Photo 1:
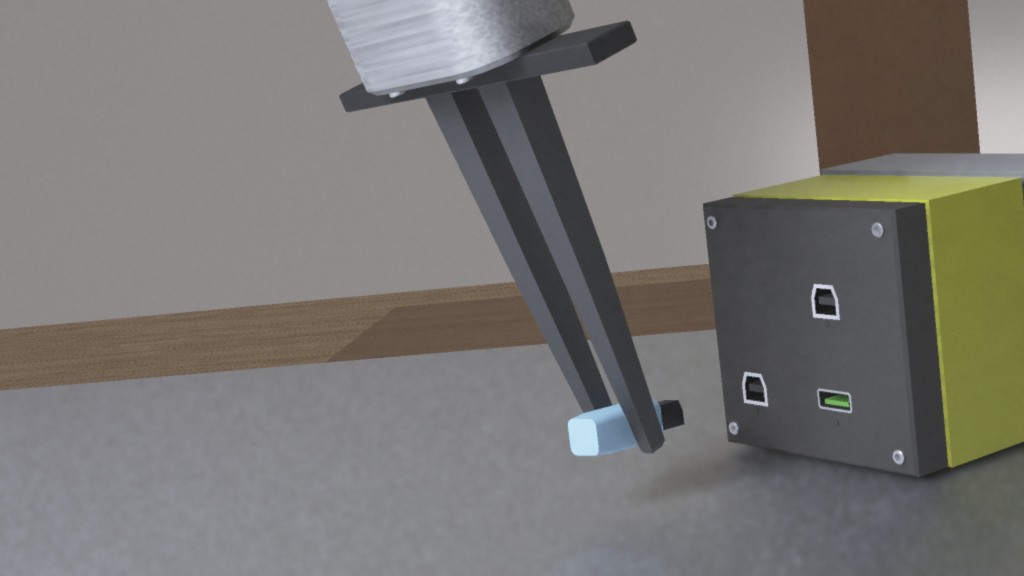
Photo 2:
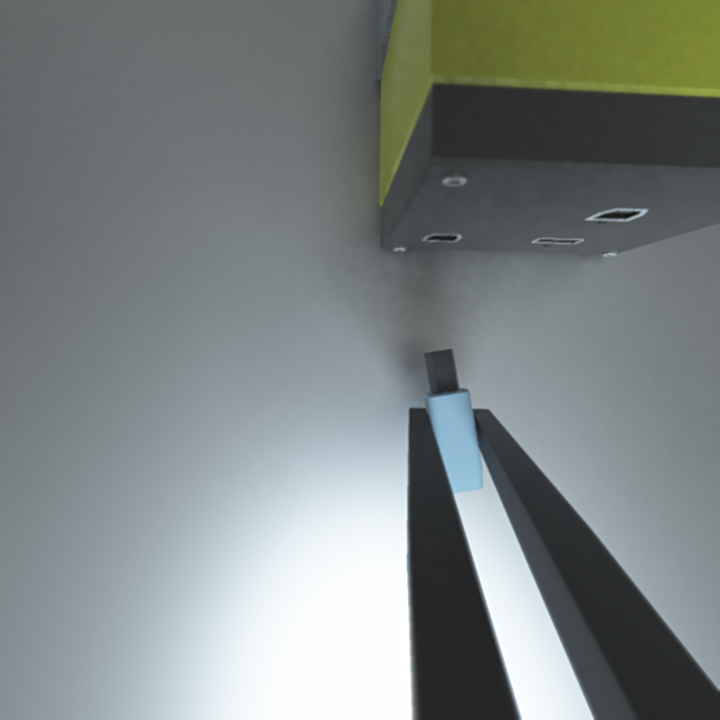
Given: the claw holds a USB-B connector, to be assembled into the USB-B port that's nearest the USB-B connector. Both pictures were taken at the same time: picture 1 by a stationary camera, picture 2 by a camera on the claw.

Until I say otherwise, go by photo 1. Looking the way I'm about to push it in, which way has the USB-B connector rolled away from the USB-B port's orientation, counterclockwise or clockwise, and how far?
Counterclockwise, 5°.

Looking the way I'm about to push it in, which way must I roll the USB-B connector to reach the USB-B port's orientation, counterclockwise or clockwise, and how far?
Clockwise, 5°.

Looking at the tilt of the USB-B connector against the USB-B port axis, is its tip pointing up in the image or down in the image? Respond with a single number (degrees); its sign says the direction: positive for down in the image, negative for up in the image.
+1

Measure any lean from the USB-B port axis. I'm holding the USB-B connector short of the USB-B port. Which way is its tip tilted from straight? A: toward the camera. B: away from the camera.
B

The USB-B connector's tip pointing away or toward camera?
away

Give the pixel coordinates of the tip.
(673, 412)

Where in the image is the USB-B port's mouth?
(754, 388)

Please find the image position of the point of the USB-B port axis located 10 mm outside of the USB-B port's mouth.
(730, 396)

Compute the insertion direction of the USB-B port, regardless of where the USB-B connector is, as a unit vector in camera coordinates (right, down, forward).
[0.80, -0.19, 0.56]

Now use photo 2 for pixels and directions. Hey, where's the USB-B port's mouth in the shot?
(442, 237)

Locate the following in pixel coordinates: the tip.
(438, 350)

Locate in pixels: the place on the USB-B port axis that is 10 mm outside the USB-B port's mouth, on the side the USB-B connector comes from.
(442, 272)

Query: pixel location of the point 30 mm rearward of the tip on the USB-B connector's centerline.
(456, 453)

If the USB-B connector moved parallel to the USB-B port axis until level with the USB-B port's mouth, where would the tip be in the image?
(440, 237)

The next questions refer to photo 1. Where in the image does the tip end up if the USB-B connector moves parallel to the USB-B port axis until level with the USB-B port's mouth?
(753, 387)

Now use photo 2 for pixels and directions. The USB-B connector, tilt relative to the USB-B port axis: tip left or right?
Left

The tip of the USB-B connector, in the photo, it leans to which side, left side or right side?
left
